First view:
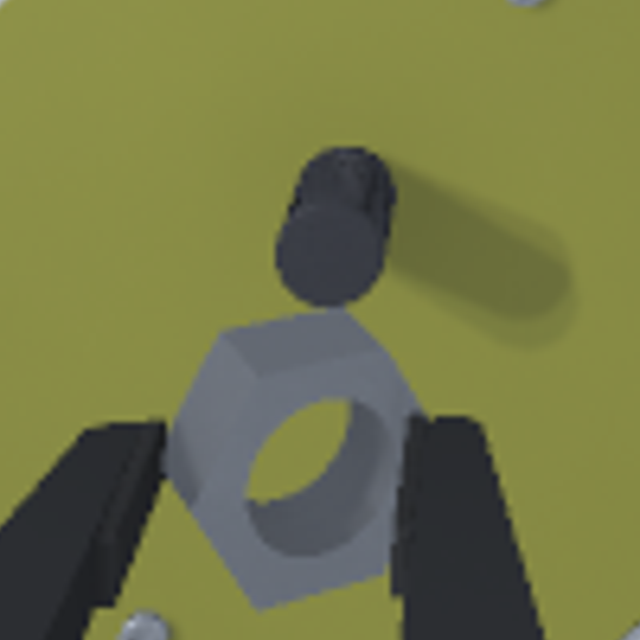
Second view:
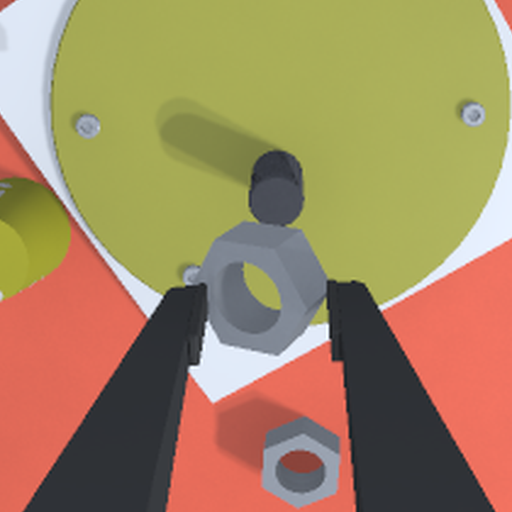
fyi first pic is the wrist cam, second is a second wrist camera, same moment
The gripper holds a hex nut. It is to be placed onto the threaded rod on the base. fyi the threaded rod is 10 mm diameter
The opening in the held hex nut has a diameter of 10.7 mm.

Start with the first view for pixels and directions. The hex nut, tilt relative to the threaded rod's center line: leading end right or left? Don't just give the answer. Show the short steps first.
Leading end at [279, 425]
10 mm back along its center line: [330, 487]
If it were straight, that would be at [260, 494]
The difference has a component of 65.4 px right
At about 14.82 px/mm, that's 65.4 / 14.82 = 4.4 mm
Its back end leans asin(4.4 / 10) = 26° that way, so its leading end points left
Final answer: left
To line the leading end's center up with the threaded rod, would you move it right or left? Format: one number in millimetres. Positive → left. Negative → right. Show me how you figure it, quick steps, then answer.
Leading end at [279, 425], threaded rod at [329, 256]
Gap along the axis ≈ 32.4 mm
Pushed straight on, it lands at [326, 258]
Its miss has a component of 1.8 px left
Scale that way ≈ 11.23 px/mm
Offset = 1.8 / 11.23 = 0.2 mm
Final answer: -0.2
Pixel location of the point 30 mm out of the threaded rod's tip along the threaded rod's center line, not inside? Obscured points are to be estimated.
[287, 407]
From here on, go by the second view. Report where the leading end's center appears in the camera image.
[275, 276]
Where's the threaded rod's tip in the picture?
[276, 202]
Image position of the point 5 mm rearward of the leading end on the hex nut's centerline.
[258, 289]
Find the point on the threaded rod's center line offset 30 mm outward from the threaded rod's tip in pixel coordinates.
[274, 271]
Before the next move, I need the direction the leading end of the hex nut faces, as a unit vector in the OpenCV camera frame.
[0.45, -0.32, 0.84]
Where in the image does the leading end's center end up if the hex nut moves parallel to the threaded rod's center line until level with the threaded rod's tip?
[277, 201]
